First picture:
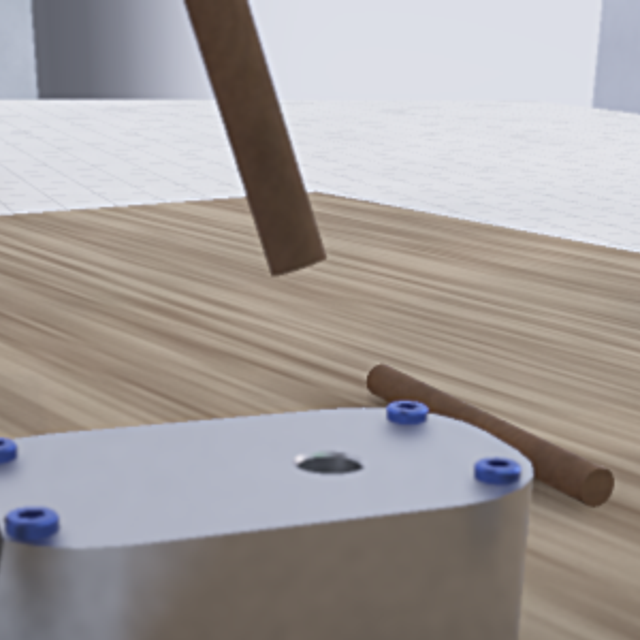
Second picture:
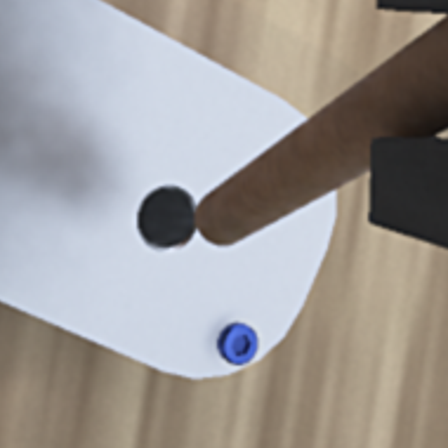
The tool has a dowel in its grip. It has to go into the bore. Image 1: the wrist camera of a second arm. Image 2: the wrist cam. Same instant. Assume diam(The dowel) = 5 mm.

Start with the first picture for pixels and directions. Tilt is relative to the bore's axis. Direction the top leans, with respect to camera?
Away from the camera.
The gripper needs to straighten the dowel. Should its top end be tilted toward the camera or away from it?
toward
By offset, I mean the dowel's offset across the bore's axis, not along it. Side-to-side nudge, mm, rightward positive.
2.9 mm
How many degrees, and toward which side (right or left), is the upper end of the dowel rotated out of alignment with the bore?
19° to the left
